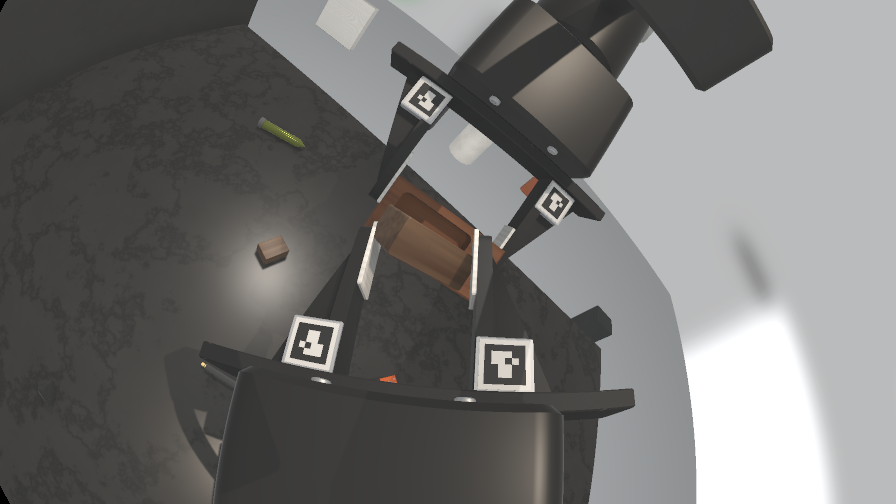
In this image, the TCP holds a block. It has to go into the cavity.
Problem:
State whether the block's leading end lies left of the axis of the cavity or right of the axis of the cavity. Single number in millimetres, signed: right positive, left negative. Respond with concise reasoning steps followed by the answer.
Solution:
Leading end at (412, 238), cavity at (429, 230)
Gap along the axis ≈ 8.8 mm
Pushed straight in, it lands at (410, 235)
Its miss has a component of 18.4 px left
Scale that way ≈ 2.32 px/mm
Offset = 18.4 / 2.32 = 7.9 mm
Final answer: -7.9
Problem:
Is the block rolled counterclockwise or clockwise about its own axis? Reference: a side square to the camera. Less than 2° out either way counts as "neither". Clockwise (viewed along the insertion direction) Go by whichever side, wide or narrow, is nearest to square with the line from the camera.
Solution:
Counterclockwise
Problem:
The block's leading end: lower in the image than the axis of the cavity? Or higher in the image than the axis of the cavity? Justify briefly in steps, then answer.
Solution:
Leading end at (412, 238), cavity at (429, 230)
Gap along the axis ≈ 8.8 mm
Pushed straight in, it lands at (410, 235)
Its miss has a component of 4.1 px down in the image
Scale that way ≈ 2.32 px/mm
Offset = 4.1 / 2.32 = 1.8 mm
Final answer: Lower
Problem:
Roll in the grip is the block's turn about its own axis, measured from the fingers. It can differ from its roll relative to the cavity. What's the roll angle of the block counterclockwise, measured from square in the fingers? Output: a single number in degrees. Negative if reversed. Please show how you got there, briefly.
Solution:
Across its leading end, its midline runs from (403, 253) to (422, 224)
Square in the fingers, that would run from (412, 254) to (413, 222)
So it's rolled about 33° clockwise
Final answer: -33
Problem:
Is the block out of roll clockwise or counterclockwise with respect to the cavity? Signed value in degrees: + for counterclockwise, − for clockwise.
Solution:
2
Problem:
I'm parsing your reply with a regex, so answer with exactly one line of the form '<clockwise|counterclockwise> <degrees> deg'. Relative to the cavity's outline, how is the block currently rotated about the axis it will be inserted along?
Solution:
counterclockwise 2 deg
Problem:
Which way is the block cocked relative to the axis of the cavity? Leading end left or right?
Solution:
Left
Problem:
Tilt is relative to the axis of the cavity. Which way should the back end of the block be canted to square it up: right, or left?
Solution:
It should be canted left.
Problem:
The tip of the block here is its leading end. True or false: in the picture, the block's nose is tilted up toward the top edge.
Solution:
True
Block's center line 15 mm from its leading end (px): (428, 250)
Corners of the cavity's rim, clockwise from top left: (405, 189), (473, 237), (451, 269), (382, 223)
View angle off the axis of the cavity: 11°
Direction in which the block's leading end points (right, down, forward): [-0.48, -0.31, 0.82]
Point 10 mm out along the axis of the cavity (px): (432, 233)
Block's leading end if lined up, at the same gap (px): (432, 233)
